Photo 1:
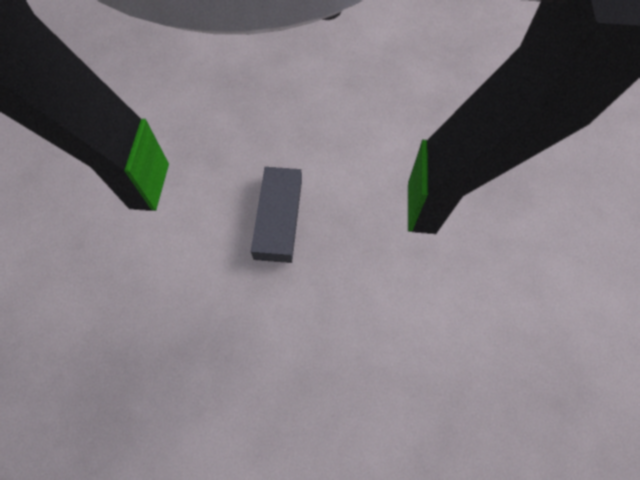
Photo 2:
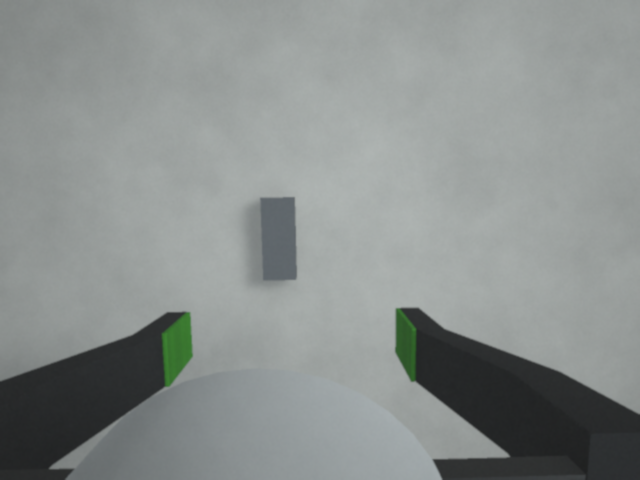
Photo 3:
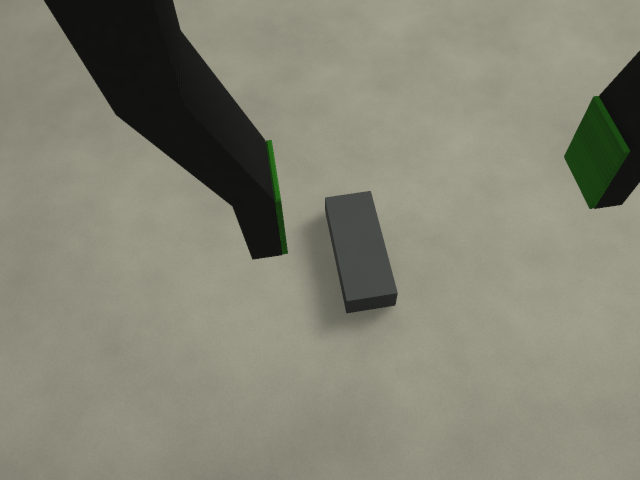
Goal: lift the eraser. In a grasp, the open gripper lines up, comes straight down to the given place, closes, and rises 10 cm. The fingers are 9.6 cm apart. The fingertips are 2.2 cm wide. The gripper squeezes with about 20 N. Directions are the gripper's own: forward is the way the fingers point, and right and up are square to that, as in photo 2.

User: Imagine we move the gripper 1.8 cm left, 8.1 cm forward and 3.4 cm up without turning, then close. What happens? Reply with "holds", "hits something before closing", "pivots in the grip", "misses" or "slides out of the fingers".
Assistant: holds

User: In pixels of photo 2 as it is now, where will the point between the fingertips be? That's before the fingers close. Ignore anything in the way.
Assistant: [273, 241]

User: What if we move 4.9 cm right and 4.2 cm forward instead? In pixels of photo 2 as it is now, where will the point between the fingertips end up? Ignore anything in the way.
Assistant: [381, 304]

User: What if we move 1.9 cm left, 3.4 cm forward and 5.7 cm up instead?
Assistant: [261, 209]

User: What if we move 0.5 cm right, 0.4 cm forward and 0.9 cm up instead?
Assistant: [303, 310]

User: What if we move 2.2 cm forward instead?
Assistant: [295, 317]

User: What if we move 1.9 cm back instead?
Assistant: [291, 349]

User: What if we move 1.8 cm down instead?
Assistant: [294, 368]

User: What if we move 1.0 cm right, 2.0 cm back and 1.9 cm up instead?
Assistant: [314, 304]

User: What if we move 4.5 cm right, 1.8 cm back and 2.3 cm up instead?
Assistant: [398, 292]
